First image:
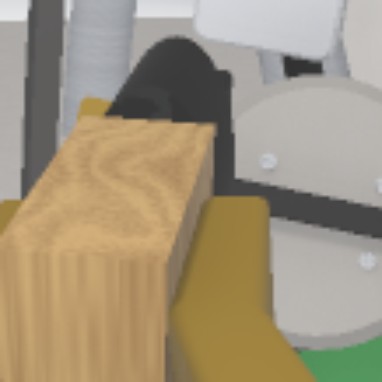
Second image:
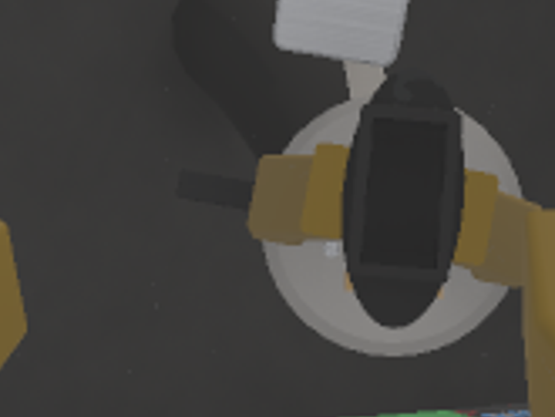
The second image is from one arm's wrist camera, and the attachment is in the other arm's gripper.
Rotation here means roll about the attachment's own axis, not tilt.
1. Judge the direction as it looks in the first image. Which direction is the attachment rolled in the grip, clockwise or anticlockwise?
Clockwise
